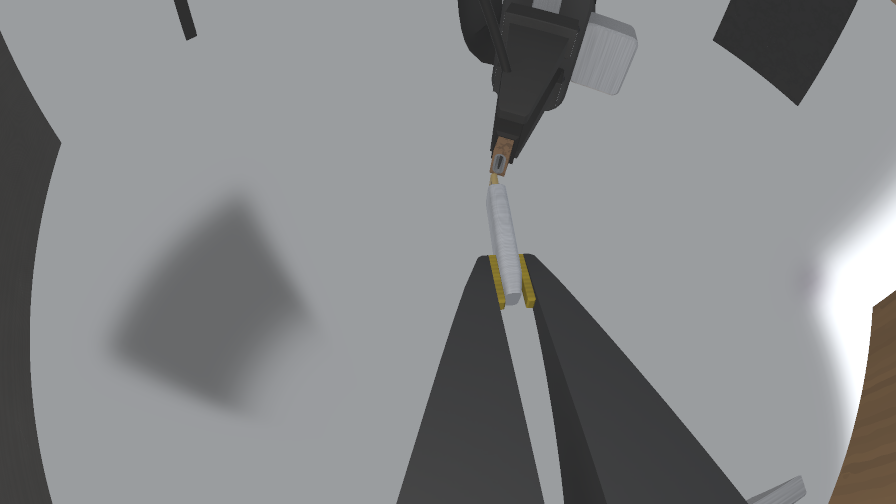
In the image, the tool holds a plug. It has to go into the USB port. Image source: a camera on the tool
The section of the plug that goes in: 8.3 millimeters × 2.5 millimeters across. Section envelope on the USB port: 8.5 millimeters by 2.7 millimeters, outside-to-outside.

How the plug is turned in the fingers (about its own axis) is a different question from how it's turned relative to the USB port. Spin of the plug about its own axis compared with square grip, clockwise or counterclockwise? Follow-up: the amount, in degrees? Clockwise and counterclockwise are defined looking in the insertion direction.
0°
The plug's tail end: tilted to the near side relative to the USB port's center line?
yes
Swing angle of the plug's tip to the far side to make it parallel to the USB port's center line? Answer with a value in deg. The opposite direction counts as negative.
-4
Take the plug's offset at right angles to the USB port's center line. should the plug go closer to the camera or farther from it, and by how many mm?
closer to the camera, 9 mm
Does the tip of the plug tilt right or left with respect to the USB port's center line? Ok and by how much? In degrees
21° left
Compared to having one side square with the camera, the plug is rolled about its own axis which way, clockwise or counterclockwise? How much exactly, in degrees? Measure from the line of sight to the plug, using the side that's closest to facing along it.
13° clockwise
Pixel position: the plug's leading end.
[492, 180]
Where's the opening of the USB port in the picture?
[499, 163]
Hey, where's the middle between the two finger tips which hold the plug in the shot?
[505, 258]
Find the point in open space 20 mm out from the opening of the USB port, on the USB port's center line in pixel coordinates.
[484, 205]
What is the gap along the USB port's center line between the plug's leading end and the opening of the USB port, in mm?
1
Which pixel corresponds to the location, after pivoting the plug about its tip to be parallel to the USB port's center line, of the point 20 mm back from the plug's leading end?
[478, 221]
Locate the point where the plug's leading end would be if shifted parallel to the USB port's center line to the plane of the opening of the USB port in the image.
[493, 179]
